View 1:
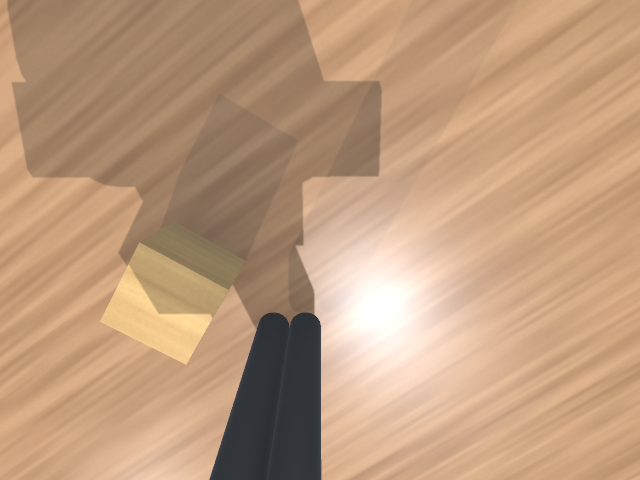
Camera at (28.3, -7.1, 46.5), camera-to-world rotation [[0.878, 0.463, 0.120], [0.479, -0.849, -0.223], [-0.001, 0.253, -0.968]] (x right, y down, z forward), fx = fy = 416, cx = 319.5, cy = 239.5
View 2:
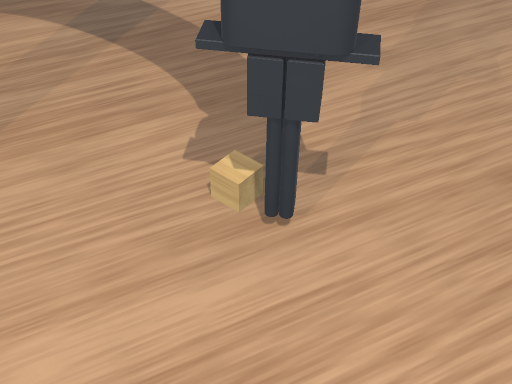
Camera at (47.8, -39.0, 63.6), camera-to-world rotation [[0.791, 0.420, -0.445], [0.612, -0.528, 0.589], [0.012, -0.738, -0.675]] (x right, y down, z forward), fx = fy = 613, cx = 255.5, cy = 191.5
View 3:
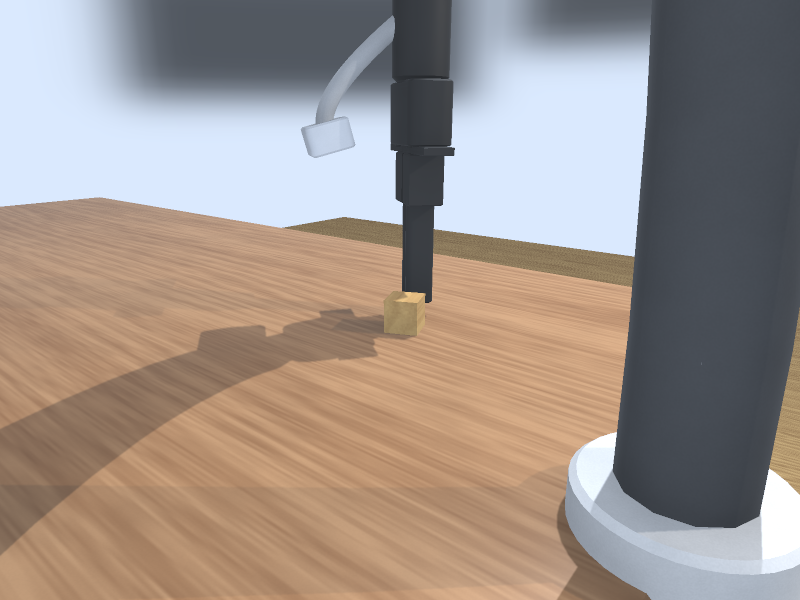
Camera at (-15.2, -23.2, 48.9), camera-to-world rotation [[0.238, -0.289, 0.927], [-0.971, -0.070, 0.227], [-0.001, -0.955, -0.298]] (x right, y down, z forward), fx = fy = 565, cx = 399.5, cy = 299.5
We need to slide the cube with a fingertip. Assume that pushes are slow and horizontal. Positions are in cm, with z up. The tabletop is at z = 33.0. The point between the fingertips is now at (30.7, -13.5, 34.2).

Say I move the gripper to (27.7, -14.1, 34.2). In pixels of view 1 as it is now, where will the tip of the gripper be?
(199, 318)

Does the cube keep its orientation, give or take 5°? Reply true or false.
false

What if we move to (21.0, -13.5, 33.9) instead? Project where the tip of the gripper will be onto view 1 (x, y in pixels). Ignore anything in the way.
(11, 201)
